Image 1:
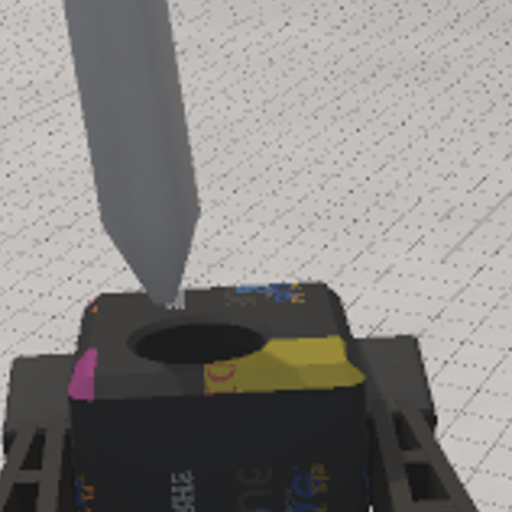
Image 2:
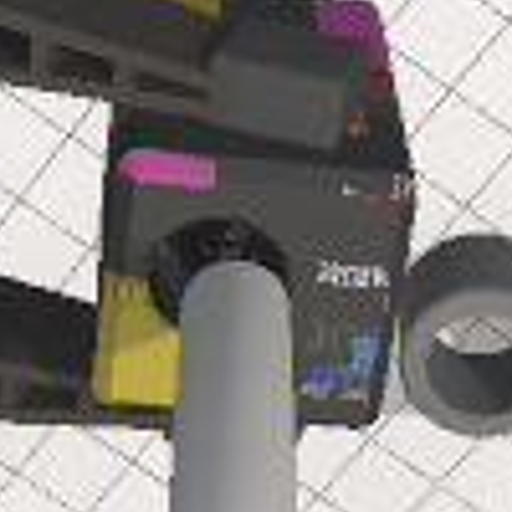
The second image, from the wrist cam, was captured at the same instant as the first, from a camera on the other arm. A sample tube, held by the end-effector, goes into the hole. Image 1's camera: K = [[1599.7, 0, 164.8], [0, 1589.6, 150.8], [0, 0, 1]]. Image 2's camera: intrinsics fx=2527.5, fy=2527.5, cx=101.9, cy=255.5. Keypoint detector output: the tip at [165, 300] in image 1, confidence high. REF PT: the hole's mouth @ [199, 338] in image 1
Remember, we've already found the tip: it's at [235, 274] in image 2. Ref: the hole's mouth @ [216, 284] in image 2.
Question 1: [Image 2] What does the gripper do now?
Swing the sample tube's tail end 6 degrees further from the camera, pivoting on its tip. Shift the sample tube 2.0 mm to the left and 3.3 mm further from the camera. Then slide it straight in.
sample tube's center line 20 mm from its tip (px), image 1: [136, 130]
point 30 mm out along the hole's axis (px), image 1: [183, 75]
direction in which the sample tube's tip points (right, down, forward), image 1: [0.15, 0.95, 0.26]
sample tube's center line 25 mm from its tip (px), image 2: [234, 372]
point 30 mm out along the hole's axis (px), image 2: [222, 429]
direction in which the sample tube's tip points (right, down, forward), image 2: [0.05, -0.37, 0.93]
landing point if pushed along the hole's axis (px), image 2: [234, 256]
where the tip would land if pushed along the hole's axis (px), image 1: [167, 335]
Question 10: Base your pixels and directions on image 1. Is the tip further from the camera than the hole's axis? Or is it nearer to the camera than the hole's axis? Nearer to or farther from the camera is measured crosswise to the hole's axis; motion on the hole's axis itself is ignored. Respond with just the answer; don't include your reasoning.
further
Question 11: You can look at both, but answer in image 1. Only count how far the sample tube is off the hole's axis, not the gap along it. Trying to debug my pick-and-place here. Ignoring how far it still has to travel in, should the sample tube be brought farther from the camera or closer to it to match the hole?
Closer
